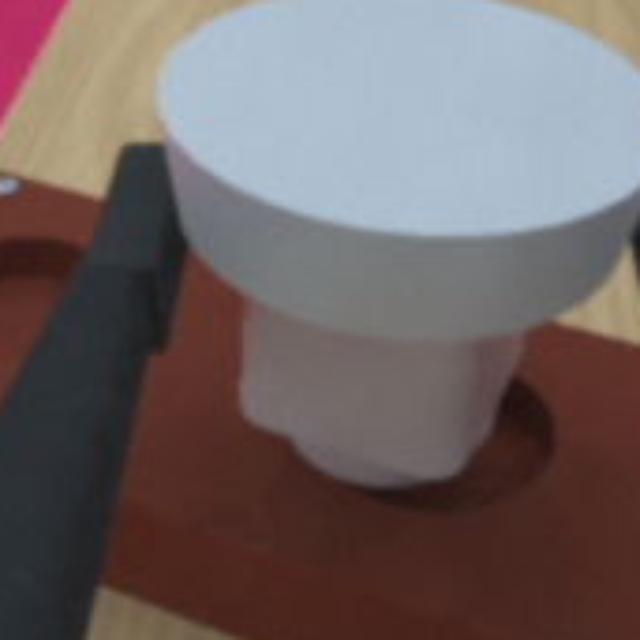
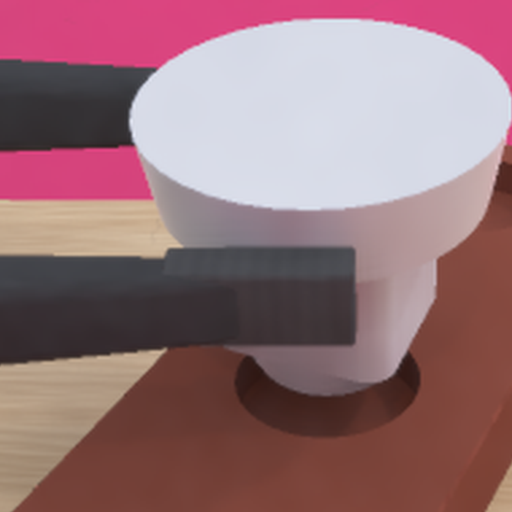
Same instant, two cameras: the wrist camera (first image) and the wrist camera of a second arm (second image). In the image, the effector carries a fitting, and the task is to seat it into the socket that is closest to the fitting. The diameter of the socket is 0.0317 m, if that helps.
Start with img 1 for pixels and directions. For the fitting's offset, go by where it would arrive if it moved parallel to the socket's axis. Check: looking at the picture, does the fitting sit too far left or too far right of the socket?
Too far left
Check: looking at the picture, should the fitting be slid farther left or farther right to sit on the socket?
Farther right
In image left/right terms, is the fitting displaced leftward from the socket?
Yes
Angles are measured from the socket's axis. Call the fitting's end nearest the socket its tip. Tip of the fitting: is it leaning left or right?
Left.
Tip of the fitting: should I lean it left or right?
Right.
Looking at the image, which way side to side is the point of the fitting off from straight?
Left
